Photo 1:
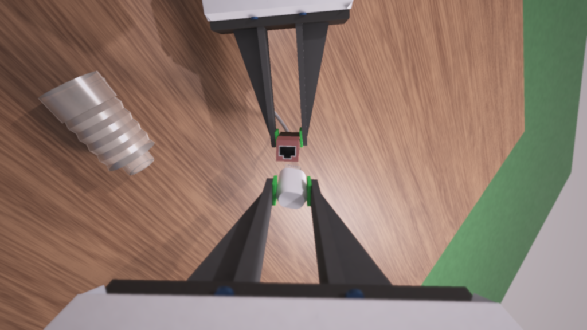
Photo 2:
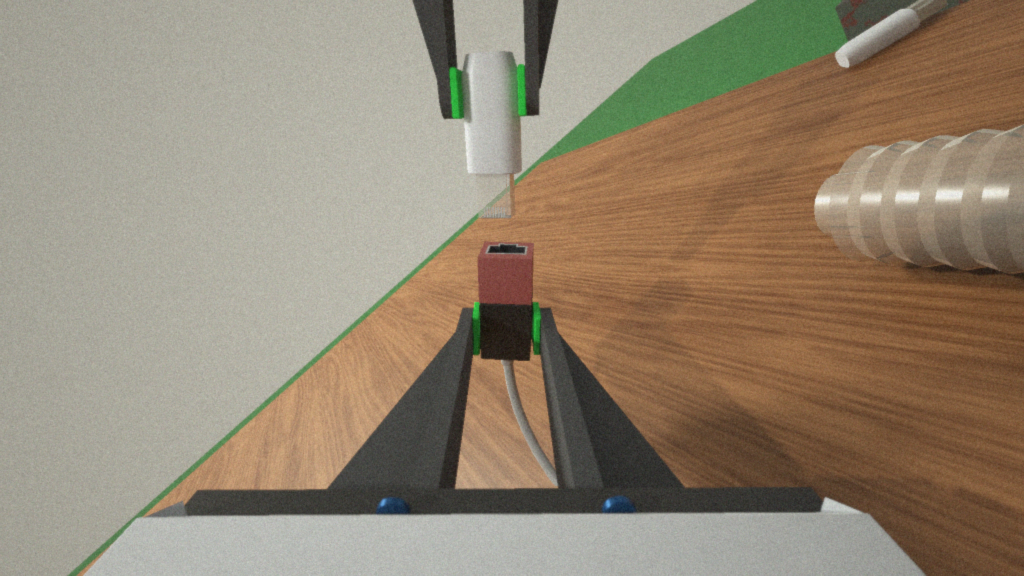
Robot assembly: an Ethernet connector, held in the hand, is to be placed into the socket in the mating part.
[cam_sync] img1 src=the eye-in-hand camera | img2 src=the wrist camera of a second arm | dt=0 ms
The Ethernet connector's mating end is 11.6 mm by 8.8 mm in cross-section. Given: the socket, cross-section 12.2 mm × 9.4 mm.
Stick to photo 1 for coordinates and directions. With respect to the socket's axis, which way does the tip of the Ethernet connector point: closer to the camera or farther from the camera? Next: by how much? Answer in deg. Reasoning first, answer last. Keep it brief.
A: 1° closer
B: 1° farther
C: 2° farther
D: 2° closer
Tip at x=292, y=169
50 mm back along its center line: x=291, y=199
If it were straight, that would be at x=288, y=196
The difference has a component of 2.7 px farther from the camera
At about 1.61 px/mm, that's 2.7 / 1.61 = 1.7 mm
Its rear end leans asin(1.7 / 50) = 2° that way, so its tip points closer to the camera
Answer: D
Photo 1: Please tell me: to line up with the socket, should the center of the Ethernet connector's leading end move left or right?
left
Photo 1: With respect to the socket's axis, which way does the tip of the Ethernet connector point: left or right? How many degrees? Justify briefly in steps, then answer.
Tip at x=292, y=169
50 mm back along its center line: x=291, y=199
If it were straight, that would be at x=288, y=196
The difference has a component of 4.1 px right
At about 1.76 px/mm, that's 4.1 / 1.76 = 2.3 mm
Its rear end leans asin(2.3 / 50) = 3° that way, so its tip points left
Answer: 3° left
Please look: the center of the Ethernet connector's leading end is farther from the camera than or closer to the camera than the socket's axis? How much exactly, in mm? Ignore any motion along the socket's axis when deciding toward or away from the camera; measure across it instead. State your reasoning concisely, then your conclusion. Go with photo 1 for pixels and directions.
Photo 1: tip at x=292, y=169, socket at x=287, y=151
Photo 2: tip at x=497, y=216, socket at x=506, y=249
Let g be the gap along the axis, d the offset away from photo 1's camera, and s the offset to the right in photo 1
s ≈ 6.4 mm
In photo 1 it looks 12.1 mm out along the axis: 0.25 g + 0.97 d - 0.06 s = 12.1
In photo 2 it looks 11.7 mm out along the axis: 0.95 g + 0.31 d + 0.09 s = 11.7
Solving: g = 8.2 mm, d = 10.8 mm
Answer: 10.8 mm farther
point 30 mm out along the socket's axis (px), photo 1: x=284, y=162
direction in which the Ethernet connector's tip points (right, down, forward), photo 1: [0.00, -0.33, 0.94]
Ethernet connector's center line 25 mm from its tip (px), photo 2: x=493, y=142
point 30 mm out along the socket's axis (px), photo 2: x=506, y=157
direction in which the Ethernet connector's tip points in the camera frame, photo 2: [0.04, 0.93, 0.36]
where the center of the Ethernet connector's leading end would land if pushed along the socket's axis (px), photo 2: x=497, y=239
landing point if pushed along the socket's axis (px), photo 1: x=292, y=165
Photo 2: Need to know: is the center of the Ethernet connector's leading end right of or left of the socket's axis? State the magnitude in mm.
3.2 mm left
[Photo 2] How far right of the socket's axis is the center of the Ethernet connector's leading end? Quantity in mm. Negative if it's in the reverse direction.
-3.2
